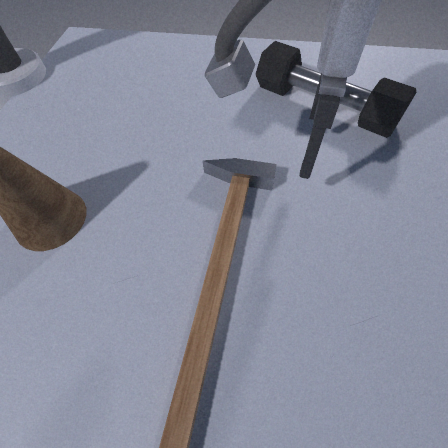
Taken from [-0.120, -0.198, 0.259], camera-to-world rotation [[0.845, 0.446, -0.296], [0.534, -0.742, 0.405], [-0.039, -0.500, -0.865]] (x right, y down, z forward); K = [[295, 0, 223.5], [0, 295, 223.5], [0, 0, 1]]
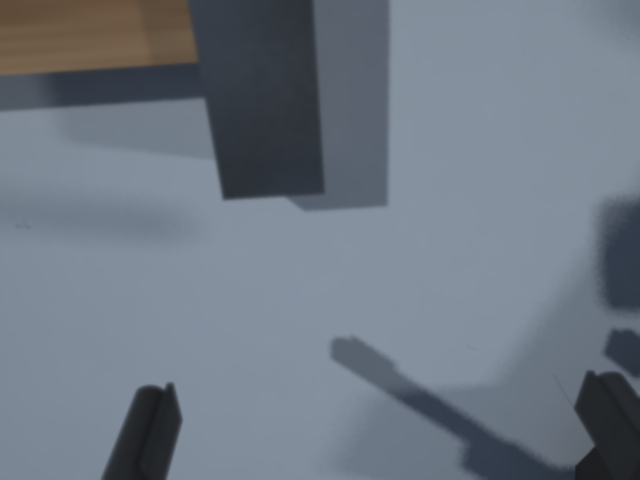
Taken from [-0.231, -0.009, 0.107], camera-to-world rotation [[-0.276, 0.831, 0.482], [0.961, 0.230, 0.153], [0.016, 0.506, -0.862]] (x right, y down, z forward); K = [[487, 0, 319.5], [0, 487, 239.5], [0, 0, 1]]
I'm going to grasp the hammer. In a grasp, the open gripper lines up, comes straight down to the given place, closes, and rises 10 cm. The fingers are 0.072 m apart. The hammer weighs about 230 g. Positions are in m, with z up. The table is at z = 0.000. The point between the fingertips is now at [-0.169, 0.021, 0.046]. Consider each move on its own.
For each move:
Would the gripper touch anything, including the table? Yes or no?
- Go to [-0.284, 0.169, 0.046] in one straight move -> Yes
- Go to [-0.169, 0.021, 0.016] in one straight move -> No
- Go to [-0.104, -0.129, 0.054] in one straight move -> No
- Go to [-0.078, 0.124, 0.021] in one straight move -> Yes
